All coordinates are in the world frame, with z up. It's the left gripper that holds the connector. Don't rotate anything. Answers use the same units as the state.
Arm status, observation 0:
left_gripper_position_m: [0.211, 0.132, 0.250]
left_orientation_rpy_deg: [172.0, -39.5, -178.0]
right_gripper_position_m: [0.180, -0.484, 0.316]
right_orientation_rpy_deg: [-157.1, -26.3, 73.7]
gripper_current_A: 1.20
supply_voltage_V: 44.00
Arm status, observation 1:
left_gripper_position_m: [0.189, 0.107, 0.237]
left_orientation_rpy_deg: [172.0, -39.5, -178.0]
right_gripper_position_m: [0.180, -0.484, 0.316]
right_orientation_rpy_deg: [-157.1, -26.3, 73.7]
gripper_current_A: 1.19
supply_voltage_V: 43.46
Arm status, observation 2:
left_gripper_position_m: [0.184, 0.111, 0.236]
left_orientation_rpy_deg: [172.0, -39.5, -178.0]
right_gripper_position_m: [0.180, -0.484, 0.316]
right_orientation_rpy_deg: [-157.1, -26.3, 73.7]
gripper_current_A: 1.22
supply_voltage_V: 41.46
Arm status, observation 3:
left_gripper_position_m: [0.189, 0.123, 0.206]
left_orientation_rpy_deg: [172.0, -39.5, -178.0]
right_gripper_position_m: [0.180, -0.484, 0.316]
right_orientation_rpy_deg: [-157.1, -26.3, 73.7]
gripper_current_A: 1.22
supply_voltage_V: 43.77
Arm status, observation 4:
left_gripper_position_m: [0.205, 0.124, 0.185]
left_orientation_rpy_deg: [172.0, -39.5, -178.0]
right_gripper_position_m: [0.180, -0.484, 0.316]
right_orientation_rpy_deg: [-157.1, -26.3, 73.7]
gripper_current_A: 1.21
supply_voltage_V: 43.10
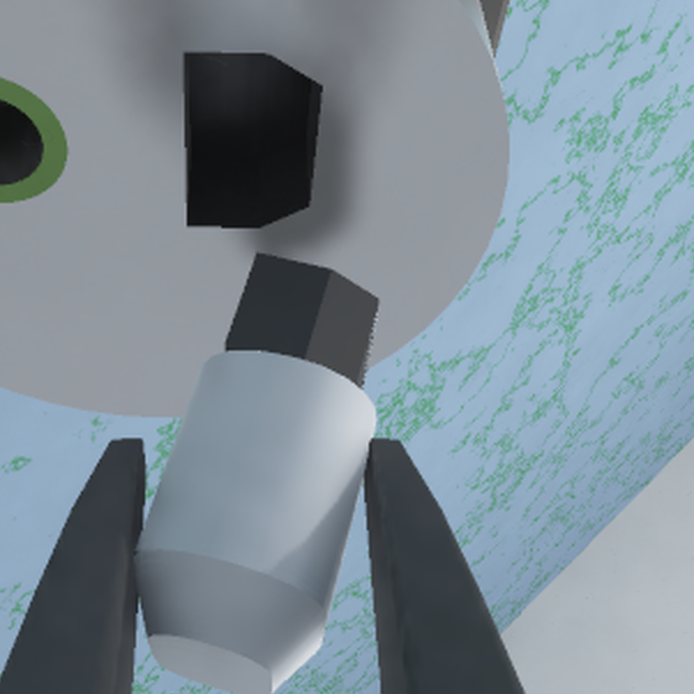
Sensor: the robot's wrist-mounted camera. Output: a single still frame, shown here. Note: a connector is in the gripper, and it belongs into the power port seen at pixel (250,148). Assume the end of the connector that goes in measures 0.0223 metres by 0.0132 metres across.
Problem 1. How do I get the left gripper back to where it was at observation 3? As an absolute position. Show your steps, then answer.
Now at [0.205, 0.124, 0.185]
Move by [-0.016, -0.001, 0.021]
x: 0.205 - 0.016 = 0.189
y: 0.124 - 0.001 = 0.123
z: 0.185 + 0.021 = 0.206
=> [0.189, 0.123, 0.206]

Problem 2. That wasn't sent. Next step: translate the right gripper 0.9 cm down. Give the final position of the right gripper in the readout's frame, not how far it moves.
[0.180, -0.484, 0.307]
